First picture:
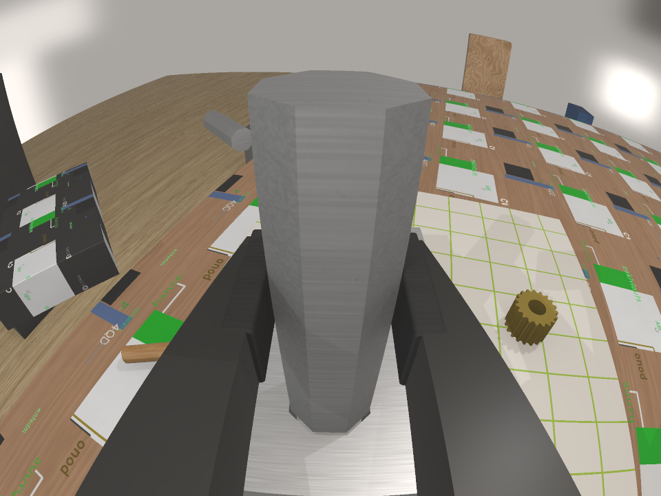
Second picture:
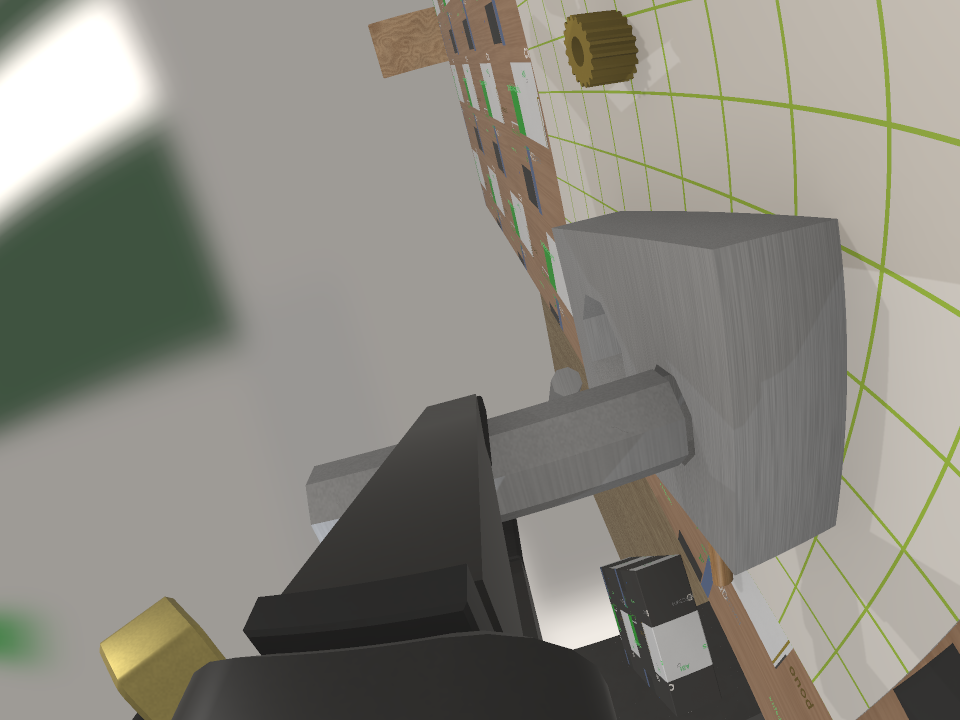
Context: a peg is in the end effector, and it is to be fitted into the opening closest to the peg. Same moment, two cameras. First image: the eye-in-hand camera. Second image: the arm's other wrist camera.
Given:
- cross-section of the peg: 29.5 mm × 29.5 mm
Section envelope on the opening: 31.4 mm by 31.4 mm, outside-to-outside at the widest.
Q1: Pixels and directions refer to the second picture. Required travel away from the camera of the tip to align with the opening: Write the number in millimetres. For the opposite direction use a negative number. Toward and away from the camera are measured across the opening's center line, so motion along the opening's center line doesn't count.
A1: 0.5
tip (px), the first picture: [330, 397]
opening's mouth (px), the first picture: [329, 398]
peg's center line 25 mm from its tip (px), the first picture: [331, 365]
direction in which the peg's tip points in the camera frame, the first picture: [-0.01, 0.77, 0.63]
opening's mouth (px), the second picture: [671, 415]
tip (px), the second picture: [666, 417]
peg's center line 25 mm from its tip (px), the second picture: [592, 441]
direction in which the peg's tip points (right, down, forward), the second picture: [0.96, -0.28, 0.00]
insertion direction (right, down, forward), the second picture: [0.96, -0.28, 0.00]
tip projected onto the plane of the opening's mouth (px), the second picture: [672, 415]
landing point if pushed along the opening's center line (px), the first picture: [330, 399]
